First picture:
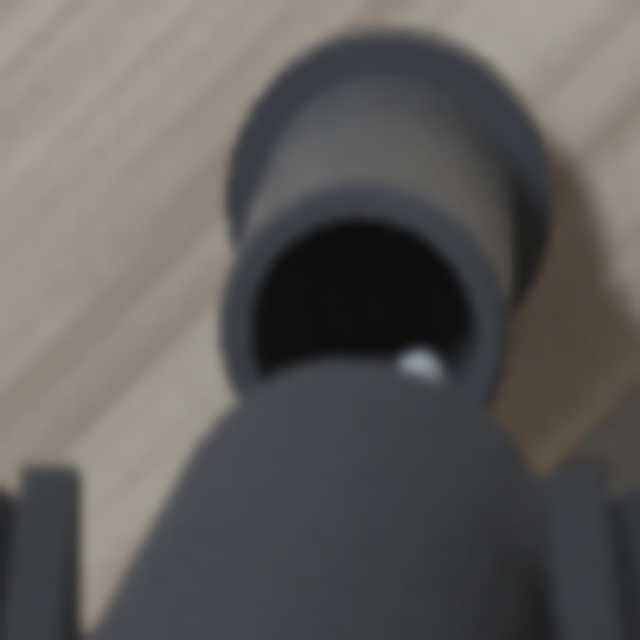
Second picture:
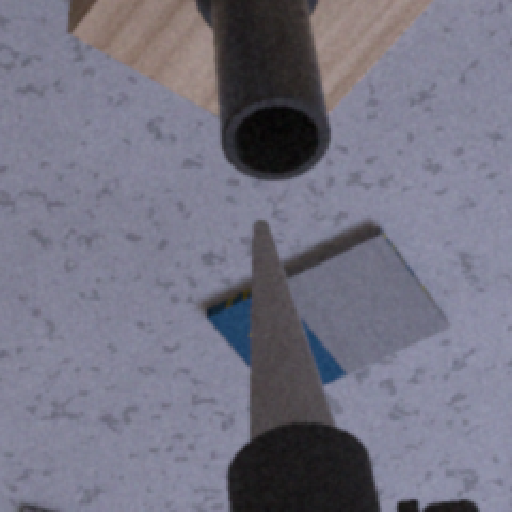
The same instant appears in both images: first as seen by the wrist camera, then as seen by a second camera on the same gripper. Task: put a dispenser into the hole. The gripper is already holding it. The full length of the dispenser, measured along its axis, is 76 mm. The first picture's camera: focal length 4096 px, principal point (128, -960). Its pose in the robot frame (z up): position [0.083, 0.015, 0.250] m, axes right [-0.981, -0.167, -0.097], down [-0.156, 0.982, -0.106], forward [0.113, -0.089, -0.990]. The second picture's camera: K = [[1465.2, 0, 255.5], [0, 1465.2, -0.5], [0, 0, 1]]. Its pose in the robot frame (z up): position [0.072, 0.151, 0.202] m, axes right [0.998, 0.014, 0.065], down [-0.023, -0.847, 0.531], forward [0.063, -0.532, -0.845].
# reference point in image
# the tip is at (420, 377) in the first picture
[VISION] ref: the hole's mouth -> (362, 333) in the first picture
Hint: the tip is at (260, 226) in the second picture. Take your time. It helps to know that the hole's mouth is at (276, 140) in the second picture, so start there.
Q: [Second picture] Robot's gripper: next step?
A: Tilt the dispenser's back end 2° to the left, pivoting on its tip. Shift the dispenser 2.7 mm to the right and 1.1 mm nearer to the camera. Then push it straight in.
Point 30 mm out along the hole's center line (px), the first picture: (327, 511)
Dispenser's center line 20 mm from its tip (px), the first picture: (385, 488)
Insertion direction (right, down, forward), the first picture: [0.10, 0.11, 0.99]
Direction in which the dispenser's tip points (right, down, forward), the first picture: [0.13, 0.13, 0.98]
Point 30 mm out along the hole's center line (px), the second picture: (300, 335)
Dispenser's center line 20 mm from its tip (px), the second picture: (283, 371)
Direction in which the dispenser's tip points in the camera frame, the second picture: [-0.10, -0.55, 0.83]
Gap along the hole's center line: 12.7 mm
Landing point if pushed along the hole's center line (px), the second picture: (252, 150)
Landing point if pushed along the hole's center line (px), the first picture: (428, 312)
